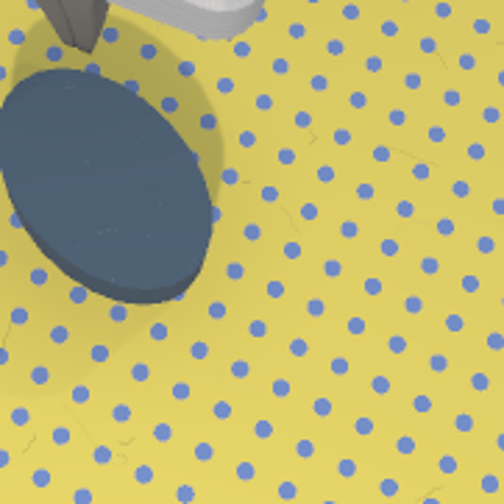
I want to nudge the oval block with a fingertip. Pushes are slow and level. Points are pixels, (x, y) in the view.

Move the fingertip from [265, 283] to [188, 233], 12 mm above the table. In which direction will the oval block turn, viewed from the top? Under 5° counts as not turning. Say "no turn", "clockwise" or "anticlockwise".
no turn
